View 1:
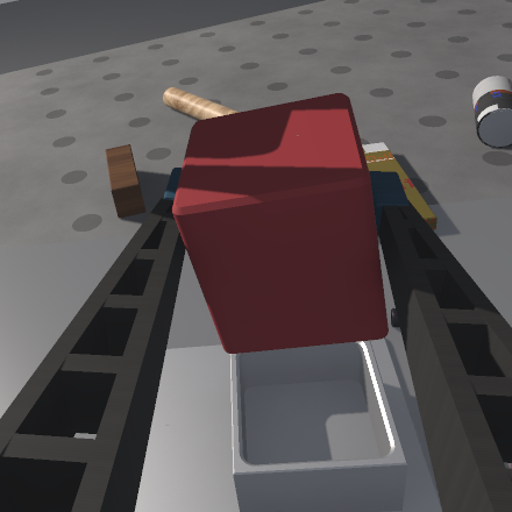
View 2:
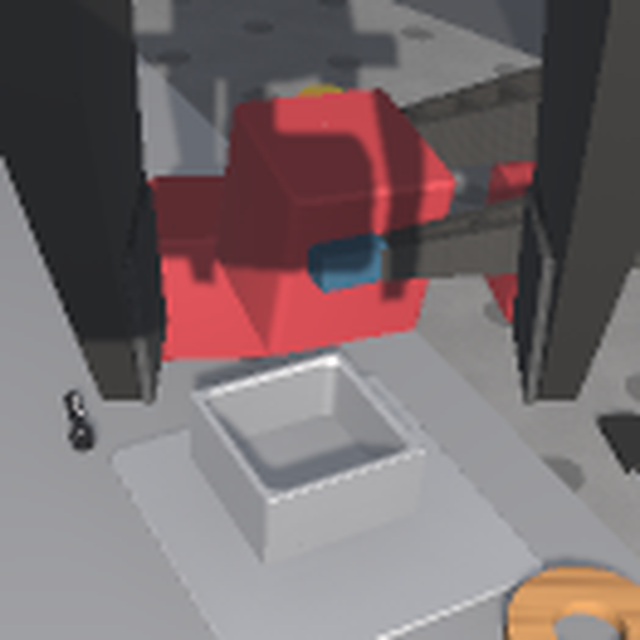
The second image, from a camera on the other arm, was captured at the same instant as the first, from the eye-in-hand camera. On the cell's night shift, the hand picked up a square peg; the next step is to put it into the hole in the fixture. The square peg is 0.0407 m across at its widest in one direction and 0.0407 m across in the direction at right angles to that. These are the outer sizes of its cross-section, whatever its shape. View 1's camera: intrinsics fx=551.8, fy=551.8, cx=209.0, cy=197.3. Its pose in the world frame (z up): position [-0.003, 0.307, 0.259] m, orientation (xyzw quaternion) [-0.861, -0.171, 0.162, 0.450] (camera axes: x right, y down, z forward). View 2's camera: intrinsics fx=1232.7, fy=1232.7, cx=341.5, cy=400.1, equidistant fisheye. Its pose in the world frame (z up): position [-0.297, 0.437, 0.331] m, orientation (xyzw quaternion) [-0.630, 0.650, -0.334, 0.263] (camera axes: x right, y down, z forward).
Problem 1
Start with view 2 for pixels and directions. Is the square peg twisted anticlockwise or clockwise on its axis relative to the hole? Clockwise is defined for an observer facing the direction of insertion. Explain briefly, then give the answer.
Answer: Across its lower end, its midline runs from (242, 303) to (380, 280)
Matched to the hole, that would run from (245, 307) to (377, 276)
So it's rolled about 5° clockwise
Final answer: clockwise
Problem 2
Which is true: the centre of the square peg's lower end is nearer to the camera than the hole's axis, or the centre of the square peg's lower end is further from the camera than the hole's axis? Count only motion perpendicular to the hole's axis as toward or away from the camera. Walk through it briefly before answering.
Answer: View 2: lower end at (313, 291), hole at (305, 420)
View 1: lower end at (300, 290), hole at (307, 395)
Let g be the gap along the axis, d the offset away from view 2's camera, and s the offset to the right in view 2
s ≈ -0.7 mm
In view 2 it looks 32.6 mm out along the axis: 0.76 g + 0.65 d = 32.6
In view 1 it looks -0.5 mm across the axis (right is positive): 0.9 d - 0.43 s = -0.5
Solving: g = 43.7 mm, d = -0.9 mm
Final answer: nearer
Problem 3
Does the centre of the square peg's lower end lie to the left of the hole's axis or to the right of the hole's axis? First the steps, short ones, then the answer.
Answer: Lower end at (313, 291), hole at (305, 420)
Gap along the axis ≈ 43.9 mm
Pushed straight in, it lands at (303, 422)
Its miss has a component of 2.4 px to the left
Scale that way ≈ 3.63 px/mm
Offset = 2.4 / 3.63 = 0.7 mm
Final answer: left
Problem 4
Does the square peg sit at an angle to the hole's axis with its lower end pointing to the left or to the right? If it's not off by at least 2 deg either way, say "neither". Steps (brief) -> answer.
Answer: Lower end at (313, 291)
30 mm back along its center line: (332, 197)
If it were straight, that would be at (321, 188)
The difference has a component of 11.3 px to the right
At about 4.2 px/mm, that's 11.3 / 4.2 = 2.7 mm
Its top leans asin(2.7 / 30) = 5° that way, so its lower end points to the left
Final answer: left
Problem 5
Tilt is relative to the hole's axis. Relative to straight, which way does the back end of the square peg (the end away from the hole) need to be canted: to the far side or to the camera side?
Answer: Far side
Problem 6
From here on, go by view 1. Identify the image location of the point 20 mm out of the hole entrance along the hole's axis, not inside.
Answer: (305, 352)
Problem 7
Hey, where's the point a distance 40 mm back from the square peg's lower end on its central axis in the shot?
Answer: (272, 169)
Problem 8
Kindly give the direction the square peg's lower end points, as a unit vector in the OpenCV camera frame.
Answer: [0.26, 0.80, 0.55]
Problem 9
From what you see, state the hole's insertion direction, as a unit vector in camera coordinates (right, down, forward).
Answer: [0.13, 0.83, 0.54]
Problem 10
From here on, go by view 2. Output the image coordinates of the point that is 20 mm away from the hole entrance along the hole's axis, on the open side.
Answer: (310, 363)
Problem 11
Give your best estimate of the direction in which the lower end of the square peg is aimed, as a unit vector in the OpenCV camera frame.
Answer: [-0.16, 0.69, 0.71]
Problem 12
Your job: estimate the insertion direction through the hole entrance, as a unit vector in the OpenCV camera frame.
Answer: [-0.08, 0.77, 0.64]
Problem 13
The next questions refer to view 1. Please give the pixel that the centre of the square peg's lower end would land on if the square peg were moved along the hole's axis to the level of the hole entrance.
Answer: (305, 392)
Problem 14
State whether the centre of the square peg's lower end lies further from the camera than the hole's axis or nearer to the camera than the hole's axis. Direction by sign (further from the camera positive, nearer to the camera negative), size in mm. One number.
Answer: +1.0
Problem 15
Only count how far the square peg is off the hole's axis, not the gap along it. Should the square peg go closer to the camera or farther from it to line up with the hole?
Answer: Closer
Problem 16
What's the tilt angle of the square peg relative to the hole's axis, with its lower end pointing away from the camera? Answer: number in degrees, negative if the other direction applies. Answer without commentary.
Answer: +2
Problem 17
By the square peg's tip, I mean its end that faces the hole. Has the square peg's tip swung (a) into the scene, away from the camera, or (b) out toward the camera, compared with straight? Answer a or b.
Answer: a
